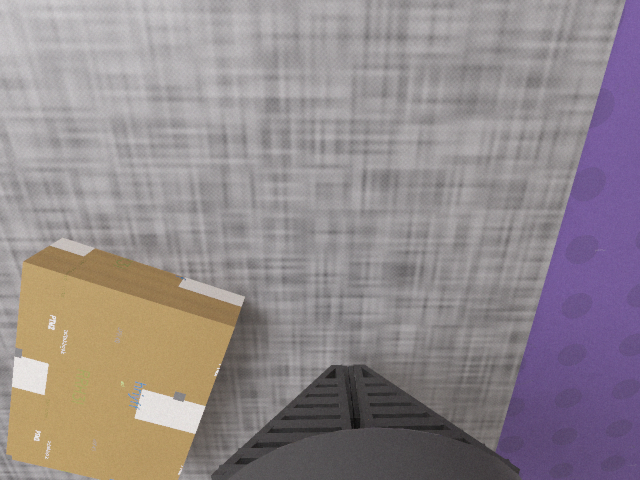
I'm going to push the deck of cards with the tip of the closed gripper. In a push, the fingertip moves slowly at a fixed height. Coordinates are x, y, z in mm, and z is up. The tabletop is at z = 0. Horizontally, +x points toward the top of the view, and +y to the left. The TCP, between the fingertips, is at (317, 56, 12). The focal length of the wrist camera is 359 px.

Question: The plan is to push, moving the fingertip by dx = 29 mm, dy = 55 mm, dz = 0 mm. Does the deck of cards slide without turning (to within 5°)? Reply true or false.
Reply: false

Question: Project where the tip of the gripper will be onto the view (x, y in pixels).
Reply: (183, 302)

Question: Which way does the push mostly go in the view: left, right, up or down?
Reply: left

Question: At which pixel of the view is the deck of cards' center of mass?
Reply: (122, 379)

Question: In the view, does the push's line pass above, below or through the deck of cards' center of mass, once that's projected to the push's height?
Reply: Above it
